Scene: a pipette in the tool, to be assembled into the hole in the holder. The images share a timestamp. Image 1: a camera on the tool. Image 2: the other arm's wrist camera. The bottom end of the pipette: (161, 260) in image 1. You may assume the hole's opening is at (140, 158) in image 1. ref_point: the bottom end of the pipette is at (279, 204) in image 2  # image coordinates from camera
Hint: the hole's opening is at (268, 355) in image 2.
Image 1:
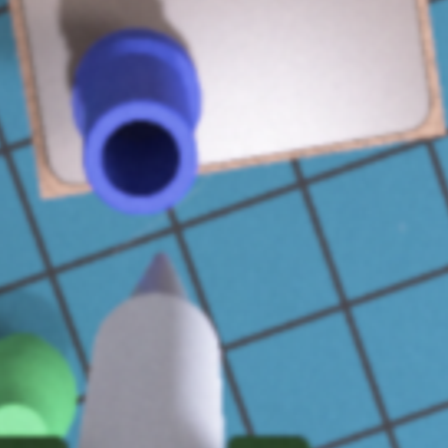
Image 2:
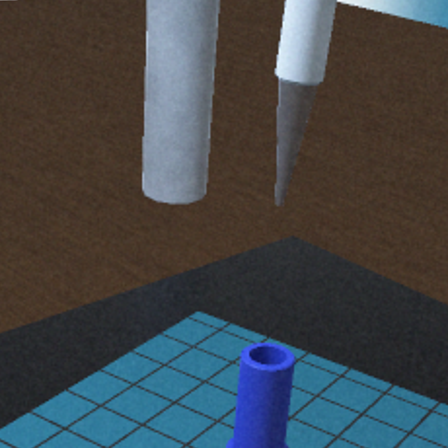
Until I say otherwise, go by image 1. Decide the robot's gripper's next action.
Tilt the pipette's rear end 2.3° right, pivoting on its tip. Shift the pipette 1.5 mm left. Then push it straight in.
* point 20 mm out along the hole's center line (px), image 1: (143, 199)
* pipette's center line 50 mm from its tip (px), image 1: (152, 423)
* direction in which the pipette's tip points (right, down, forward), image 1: [0.00, -0.06, 1.00]
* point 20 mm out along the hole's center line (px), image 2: (275, 290)
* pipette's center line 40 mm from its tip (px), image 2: (304, 41)
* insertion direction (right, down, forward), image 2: [-0.06, 0.86, 0.51]
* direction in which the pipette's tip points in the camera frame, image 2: [-0.11, 0.85, 0.51]
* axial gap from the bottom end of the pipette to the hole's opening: 44.4 mm
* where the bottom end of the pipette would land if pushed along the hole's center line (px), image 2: (263, 356)
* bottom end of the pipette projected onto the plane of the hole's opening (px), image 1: (152, 158)
